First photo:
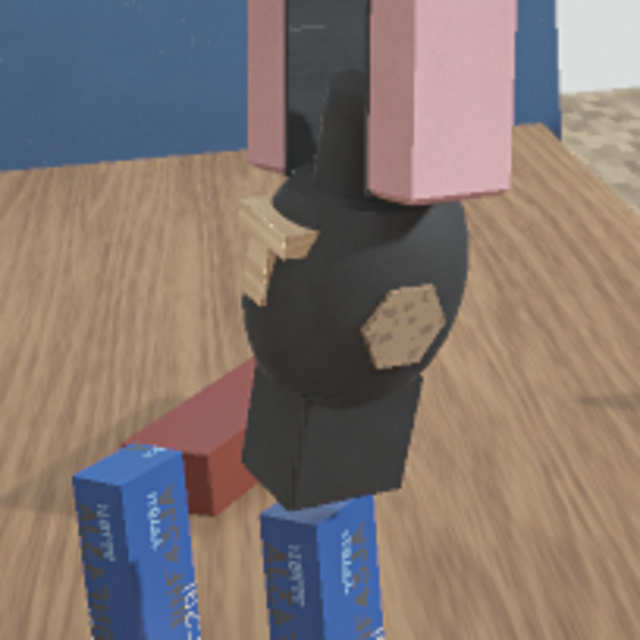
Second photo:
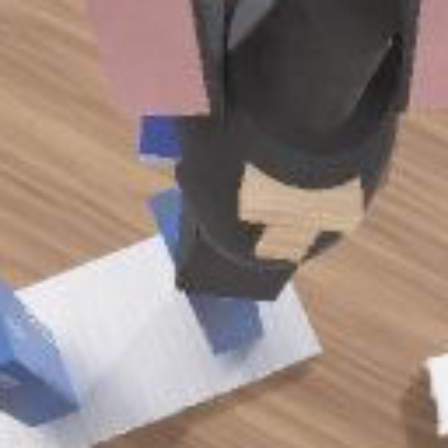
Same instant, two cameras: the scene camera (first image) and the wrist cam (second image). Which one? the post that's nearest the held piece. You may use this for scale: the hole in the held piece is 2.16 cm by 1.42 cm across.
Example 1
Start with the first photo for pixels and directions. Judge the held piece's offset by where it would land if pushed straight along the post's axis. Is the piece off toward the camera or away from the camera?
toward the camera
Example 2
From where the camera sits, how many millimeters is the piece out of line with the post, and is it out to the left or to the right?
1.2 mm, to the right
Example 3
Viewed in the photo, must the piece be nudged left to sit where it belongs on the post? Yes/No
Yes
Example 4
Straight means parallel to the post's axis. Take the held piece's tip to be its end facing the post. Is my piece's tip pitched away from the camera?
Yes.
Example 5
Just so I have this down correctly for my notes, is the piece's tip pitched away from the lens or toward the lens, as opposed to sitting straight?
Away
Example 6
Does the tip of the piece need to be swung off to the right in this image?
Yes.
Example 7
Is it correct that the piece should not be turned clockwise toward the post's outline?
Yes
